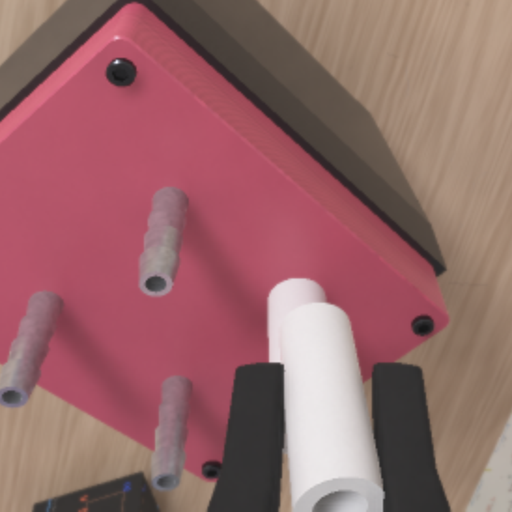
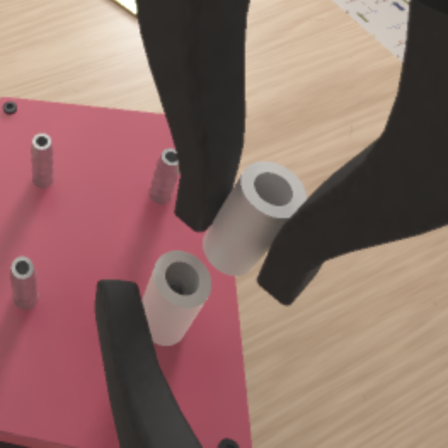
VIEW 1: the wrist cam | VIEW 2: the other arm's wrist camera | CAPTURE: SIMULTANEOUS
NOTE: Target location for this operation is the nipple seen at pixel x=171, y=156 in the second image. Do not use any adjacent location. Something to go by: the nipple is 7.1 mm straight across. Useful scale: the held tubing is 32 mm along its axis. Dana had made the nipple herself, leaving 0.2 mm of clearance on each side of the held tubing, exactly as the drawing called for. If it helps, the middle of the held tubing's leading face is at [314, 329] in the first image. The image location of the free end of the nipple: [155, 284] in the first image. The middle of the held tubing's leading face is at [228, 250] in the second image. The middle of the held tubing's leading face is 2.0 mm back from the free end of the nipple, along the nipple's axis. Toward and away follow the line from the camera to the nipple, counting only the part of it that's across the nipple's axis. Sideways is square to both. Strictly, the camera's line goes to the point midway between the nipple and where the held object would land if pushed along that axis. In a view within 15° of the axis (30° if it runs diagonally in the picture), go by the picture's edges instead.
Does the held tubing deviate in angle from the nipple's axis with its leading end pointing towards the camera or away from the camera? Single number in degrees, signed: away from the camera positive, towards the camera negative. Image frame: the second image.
-2

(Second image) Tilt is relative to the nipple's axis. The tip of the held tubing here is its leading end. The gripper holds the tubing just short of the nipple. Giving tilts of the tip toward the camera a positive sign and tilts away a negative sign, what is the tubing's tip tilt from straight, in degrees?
+2°

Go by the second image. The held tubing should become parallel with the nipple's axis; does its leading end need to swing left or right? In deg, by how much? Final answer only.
right, 2 degrees

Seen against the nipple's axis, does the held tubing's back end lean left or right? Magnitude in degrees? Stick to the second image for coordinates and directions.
right, 2 degrees

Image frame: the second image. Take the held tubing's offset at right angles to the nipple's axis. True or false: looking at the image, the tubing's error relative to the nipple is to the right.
True

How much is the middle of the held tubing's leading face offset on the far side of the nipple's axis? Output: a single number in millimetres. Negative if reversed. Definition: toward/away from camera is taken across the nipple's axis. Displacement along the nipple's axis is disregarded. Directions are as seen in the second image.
-18.9
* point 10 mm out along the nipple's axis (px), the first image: [147, 331]
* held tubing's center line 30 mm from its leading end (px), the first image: [338, 497]
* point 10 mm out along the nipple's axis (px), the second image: [177, 137]
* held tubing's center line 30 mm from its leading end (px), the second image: [270, 192]
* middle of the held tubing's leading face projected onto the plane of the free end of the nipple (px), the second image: [227, 253]
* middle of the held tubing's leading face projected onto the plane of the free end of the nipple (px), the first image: [313, 320]

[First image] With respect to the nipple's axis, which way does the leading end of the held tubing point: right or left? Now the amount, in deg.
left, 1 degree
